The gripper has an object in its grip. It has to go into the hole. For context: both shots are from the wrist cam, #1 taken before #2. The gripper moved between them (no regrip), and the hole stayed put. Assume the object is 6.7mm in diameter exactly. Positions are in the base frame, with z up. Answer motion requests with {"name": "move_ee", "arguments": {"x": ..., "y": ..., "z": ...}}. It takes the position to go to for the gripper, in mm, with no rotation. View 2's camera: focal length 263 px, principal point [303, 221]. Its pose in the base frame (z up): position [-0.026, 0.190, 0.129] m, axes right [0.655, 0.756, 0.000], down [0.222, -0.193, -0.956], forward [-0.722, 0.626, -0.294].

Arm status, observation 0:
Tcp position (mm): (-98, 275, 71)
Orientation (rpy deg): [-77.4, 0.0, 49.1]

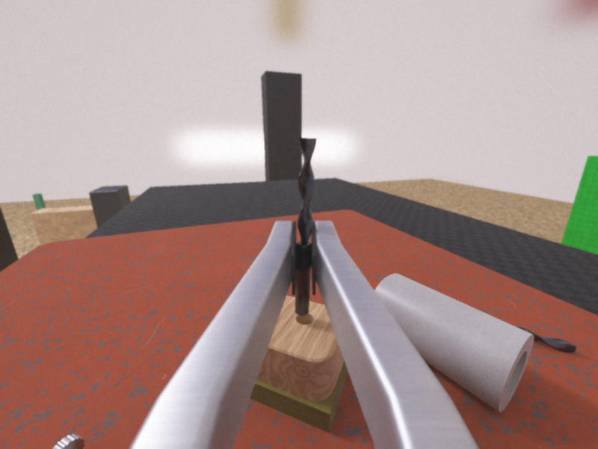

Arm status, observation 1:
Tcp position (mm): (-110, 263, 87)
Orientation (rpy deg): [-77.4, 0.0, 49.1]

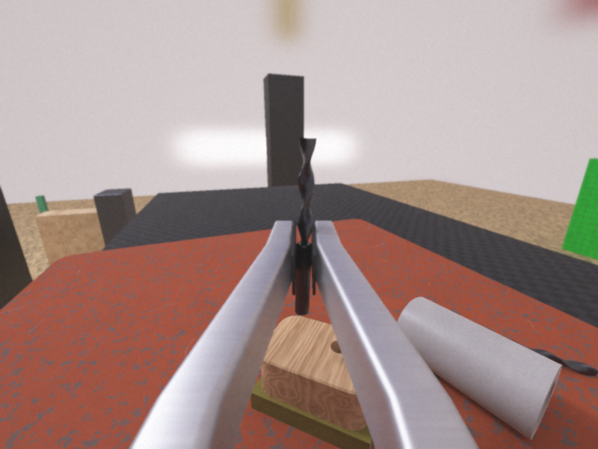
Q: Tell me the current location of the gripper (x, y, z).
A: (-110, 263, 87)
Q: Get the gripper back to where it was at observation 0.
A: {"name": "move_ee", "arguments": {"x": -98, "y": 275, "z": 71}}
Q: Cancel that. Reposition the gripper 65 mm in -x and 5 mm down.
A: {"name": "move_ee", "arguments": {"x": -175, "y": 263, "z": 82}}
